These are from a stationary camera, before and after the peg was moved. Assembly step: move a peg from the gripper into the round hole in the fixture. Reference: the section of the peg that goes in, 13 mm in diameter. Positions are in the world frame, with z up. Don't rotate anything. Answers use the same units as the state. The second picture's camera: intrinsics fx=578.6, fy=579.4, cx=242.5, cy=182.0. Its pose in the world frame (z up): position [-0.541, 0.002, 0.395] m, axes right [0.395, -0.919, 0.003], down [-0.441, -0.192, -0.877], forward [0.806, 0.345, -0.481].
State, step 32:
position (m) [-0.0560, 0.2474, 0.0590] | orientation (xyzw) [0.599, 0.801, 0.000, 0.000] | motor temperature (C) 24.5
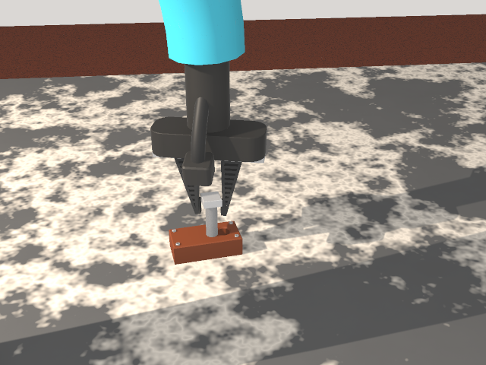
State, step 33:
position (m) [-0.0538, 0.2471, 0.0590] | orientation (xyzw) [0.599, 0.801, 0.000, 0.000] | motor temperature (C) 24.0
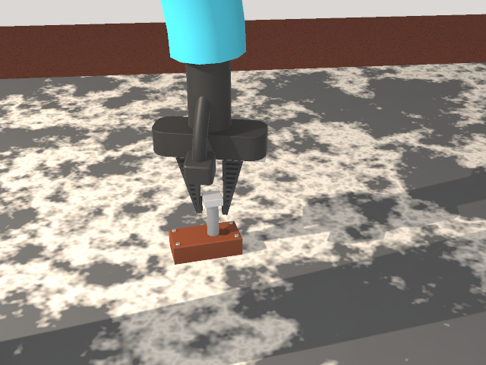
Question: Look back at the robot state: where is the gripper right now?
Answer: [-0.0538, 0.2471, 0.0590]
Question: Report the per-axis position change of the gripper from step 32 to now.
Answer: [0.0022, -0.0003, 0.0000]
